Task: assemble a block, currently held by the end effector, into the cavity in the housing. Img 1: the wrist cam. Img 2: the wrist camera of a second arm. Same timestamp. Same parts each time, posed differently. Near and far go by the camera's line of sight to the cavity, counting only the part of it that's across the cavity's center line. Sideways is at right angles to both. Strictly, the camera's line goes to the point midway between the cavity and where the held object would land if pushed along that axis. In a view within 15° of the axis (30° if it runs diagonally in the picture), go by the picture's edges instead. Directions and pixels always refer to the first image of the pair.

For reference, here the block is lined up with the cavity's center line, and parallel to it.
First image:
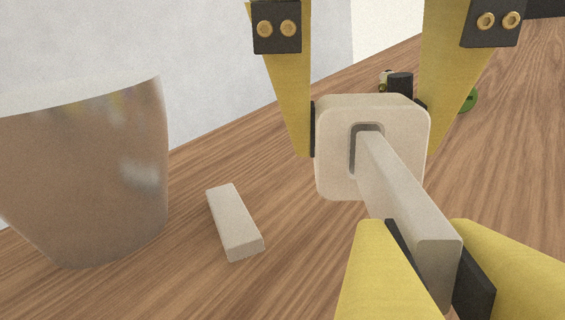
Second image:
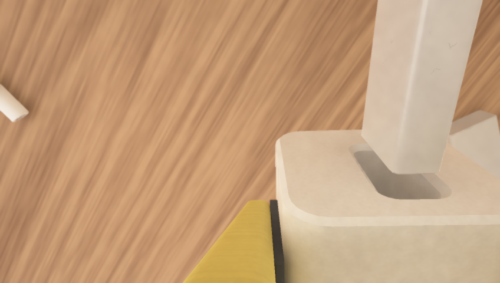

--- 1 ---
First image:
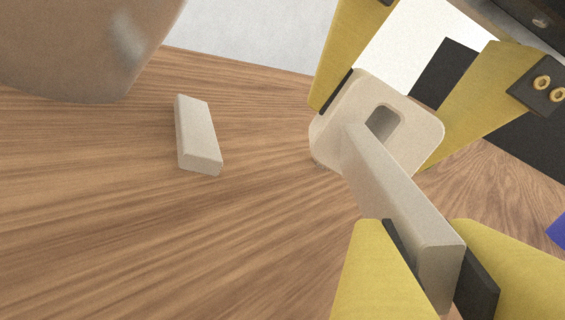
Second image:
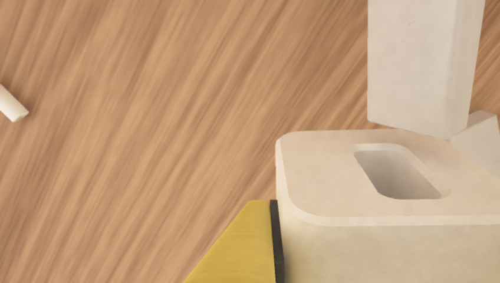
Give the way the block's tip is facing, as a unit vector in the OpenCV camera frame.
[-0.05, -0.42, 0.91]

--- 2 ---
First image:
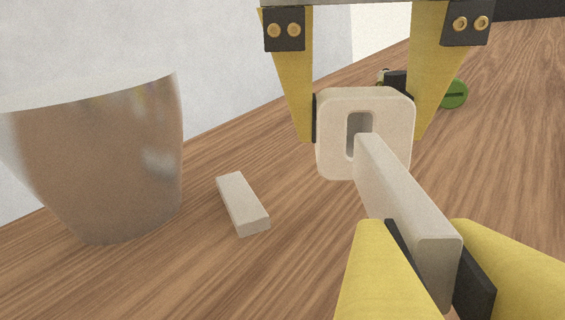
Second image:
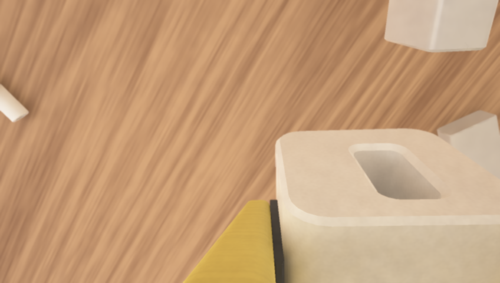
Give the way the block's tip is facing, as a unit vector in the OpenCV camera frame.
[0.03, -0.36, 0.93]
